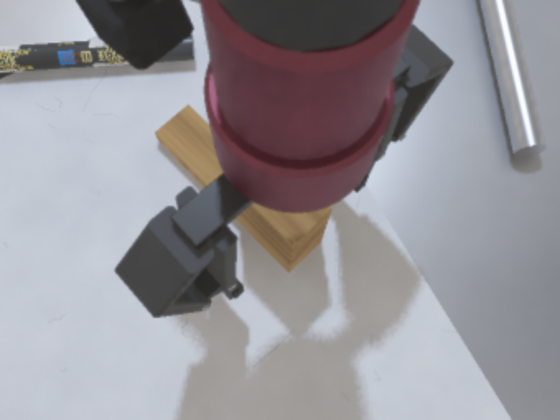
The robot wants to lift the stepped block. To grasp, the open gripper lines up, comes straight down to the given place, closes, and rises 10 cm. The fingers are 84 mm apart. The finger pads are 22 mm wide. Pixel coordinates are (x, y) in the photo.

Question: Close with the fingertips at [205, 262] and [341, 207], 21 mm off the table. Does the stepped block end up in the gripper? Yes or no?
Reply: Yes
